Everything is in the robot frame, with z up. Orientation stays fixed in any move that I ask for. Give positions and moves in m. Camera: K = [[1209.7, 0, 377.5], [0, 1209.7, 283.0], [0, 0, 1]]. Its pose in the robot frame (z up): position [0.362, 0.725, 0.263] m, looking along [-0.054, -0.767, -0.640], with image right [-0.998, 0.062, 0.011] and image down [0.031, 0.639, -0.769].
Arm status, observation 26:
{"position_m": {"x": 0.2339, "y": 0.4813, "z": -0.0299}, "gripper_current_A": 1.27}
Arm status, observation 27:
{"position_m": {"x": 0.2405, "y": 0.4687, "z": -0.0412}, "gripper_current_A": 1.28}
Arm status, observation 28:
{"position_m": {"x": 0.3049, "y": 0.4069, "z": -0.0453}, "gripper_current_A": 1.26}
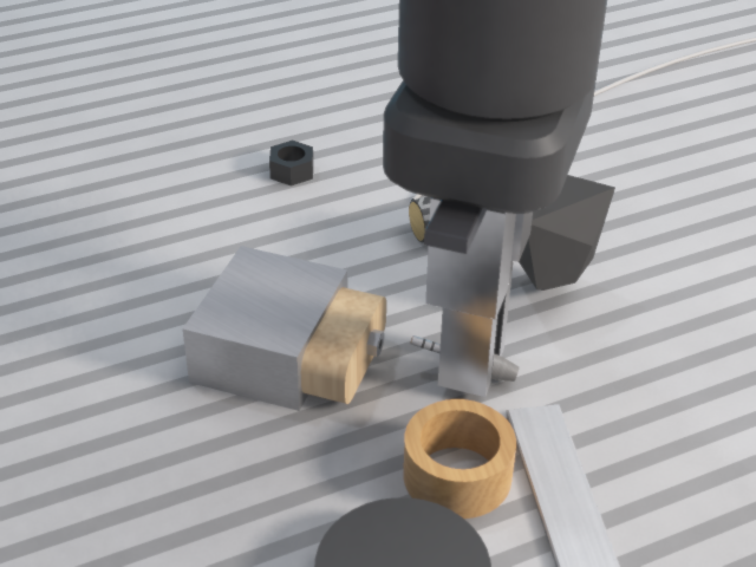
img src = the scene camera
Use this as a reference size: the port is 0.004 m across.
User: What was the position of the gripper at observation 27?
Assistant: {"x": 0.2405, "y": 0.4687, "z": -0.0412}
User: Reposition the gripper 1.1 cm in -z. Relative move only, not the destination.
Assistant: {"x": 0.0000, "y": 0.0000, "z": -0.0110}
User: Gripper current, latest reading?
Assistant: 1.26 A
